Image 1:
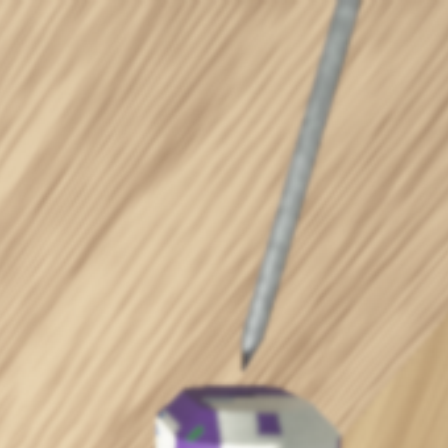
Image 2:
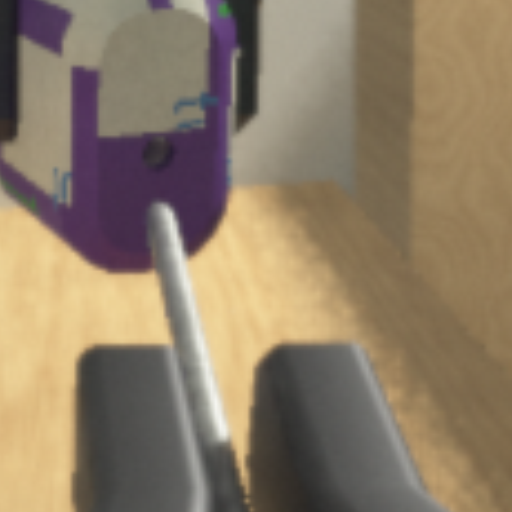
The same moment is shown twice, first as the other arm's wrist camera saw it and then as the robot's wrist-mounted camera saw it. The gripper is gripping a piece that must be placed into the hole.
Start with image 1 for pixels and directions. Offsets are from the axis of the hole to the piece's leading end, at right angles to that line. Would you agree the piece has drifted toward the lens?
No

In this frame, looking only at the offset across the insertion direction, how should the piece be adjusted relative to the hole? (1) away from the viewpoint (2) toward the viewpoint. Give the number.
2

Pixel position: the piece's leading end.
(242, 372)

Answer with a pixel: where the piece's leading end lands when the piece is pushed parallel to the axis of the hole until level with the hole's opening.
(241, 390)

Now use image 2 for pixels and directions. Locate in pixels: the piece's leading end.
(155, 202)

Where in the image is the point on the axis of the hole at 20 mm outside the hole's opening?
(265, 218)

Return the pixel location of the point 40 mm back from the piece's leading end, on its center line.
(214, 450)

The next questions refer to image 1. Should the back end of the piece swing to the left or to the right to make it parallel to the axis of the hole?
left

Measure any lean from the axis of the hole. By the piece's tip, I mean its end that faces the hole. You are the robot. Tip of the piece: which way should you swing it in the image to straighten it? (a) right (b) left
a

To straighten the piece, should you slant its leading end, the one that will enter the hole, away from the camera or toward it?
away

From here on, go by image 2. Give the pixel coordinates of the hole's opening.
(158, 153)

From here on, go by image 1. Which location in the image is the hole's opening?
(240, 395)

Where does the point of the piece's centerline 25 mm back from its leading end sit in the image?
(324, 88)

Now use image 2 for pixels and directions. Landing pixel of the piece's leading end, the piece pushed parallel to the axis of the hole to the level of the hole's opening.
(147, 197)
